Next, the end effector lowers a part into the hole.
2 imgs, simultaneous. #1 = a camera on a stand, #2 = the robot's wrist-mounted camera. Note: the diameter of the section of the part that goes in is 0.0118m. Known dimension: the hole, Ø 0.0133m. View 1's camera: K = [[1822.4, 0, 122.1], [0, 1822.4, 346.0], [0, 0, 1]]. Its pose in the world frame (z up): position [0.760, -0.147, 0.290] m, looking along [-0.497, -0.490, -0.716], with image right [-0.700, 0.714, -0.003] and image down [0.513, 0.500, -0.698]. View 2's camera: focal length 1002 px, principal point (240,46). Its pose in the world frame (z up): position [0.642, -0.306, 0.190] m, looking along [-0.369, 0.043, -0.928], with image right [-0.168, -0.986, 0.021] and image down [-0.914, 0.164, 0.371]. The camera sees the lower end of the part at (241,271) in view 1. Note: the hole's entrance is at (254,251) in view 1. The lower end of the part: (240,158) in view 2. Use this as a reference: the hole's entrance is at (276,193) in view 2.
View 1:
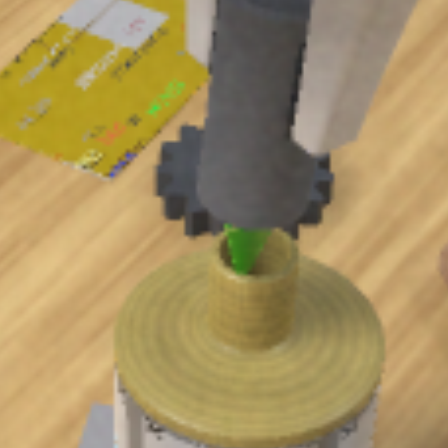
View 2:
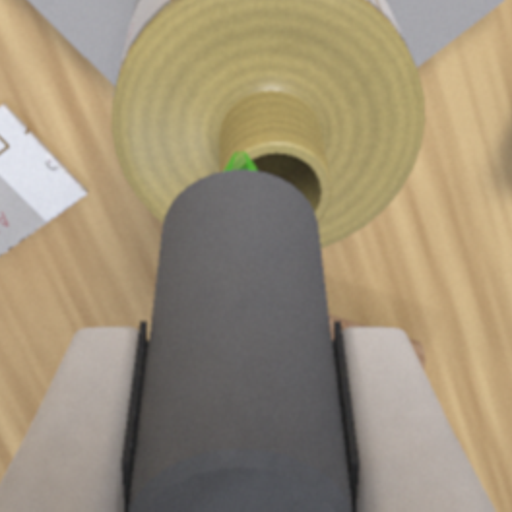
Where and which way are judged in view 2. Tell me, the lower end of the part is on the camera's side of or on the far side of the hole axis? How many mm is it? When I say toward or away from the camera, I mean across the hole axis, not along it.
camera's side, 8 mm
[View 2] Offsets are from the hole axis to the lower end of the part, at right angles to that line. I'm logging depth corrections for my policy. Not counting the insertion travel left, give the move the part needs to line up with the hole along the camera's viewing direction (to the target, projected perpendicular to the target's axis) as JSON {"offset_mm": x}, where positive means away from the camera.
{"offset_mm": 8}
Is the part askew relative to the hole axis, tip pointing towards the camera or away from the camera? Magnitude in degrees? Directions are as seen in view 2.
towards, 4°
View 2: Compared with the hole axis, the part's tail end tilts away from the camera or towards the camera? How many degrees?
away, 4°
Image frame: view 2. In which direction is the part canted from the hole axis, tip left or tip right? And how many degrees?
right, 1°
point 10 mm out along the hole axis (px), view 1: (257,210)
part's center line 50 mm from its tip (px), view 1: (275,38)
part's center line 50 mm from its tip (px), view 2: (240,441)
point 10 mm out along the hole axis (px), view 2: (280,230)
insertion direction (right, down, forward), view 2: [-0.02, -0.37, 0.93]
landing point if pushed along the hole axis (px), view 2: (240,147)
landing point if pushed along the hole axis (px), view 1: (240,284)
